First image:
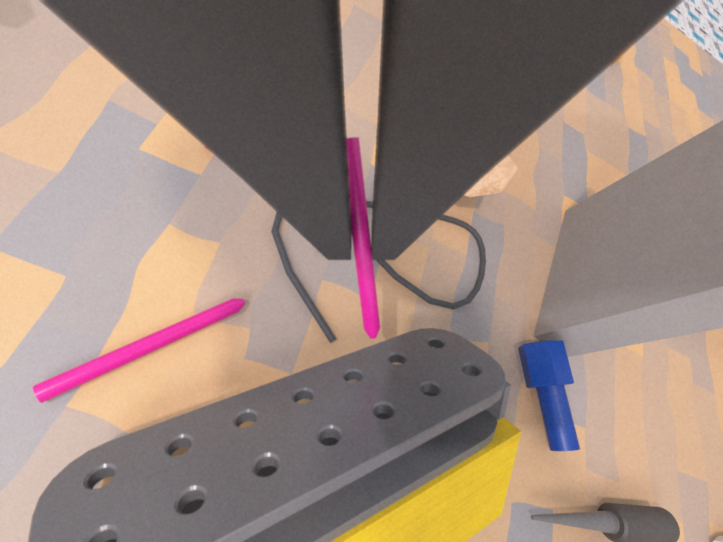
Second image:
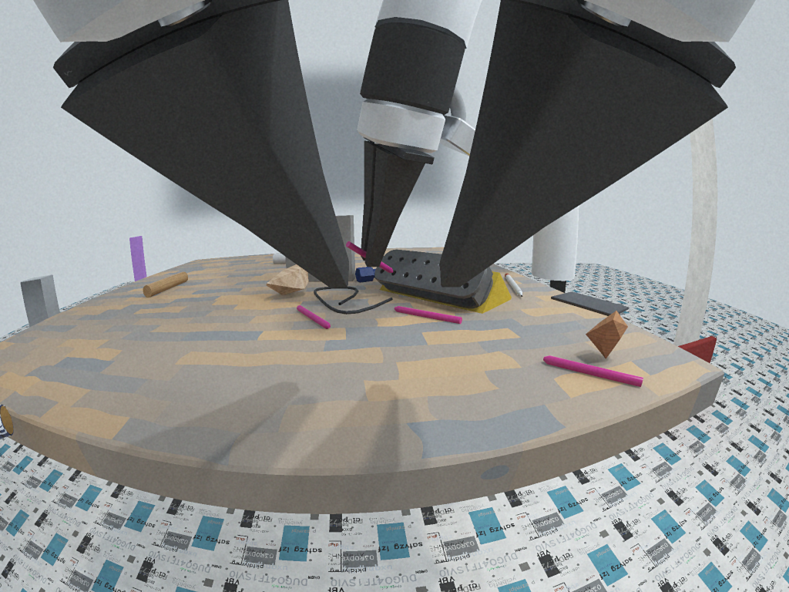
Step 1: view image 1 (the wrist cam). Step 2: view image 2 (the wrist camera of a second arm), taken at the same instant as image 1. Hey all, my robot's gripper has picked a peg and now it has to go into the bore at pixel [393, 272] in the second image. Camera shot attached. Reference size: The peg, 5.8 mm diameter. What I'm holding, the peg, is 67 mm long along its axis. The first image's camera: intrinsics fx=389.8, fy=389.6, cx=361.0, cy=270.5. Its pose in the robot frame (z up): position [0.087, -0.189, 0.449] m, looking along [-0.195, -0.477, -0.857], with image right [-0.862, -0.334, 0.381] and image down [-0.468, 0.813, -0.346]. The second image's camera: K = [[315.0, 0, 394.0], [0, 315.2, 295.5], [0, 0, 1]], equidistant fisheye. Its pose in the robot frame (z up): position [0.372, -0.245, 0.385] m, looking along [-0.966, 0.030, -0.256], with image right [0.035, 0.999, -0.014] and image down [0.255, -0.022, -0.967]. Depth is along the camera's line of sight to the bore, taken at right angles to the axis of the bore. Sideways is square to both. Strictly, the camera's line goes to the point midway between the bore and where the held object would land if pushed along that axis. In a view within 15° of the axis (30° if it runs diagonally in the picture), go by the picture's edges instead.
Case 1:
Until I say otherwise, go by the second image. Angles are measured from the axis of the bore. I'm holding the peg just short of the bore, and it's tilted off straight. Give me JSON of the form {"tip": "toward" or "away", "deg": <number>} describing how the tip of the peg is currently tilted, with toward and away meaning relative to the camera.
{"tip": "away", "deg": 6}
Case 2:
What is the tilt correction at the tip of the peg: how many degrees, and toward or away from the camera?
6° toward the camera
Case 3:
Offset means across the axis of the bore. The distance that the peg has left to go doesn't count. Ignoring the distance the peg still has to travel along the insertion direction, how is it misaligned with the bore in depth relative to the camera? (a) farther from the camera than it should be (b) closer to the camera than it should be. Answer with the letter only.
b
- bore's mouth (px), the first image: (397, 358)
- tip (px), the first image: (373, 337)
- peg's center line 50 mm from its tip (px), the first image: (356, 193)
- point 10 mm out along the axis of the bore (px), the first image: (398, 335)
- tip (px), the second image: (392, 271)
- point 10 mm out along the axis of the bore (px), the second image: (388, 267)
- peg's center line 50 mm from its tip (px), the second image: (360, 251)
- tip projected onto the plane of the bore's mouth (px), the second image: (397, 276)
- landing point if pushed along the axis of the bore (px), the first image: (372, 359)
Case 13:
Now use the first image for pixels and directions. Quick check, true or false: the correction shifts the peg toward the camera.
False
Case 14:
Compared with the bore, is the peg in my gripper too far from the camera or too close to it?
It's too close to the camera.
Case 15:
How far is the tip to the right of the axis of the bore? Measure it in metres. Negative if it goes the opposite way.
-0.0088
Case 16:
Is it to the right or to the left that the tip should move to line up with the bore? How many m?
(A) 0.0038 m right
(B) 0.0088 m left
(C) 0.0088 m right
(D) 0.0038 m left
C
